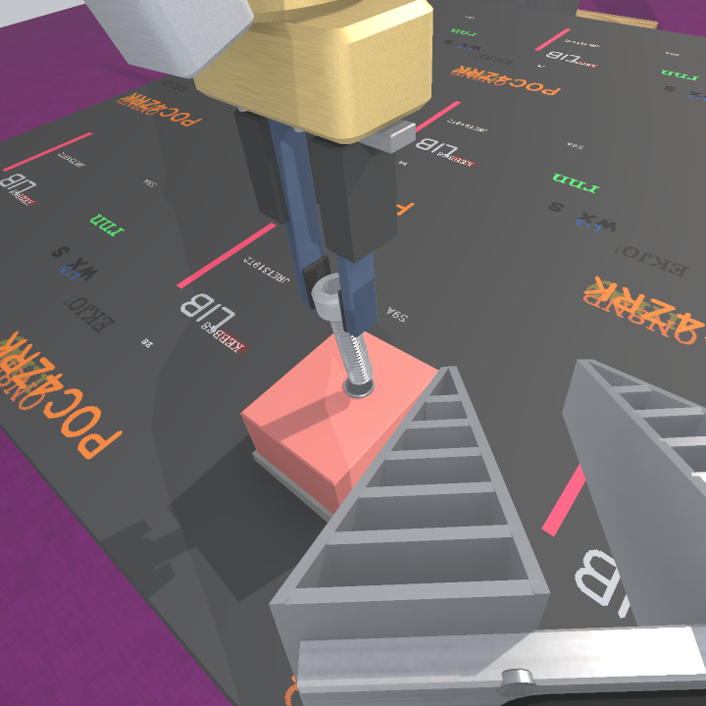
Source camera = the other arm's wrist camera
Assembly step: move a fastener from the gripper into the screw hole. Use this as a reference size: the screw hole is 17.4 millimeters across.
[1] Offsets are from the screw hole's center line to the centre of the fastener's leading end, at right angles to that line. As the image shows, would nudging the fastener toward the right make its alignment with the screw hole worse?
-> Yes
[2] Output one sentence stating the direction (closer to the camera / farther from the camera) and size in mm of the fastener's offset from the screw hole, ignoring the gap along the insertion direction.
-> The fastener is 3 mm closer to the camera.
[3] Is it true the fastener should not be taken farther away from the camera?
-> No
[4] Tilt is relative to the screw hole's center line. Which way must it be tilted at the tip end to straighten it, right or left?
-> left
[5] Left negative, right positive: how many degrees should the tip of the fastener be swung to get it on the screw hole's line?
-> -6°
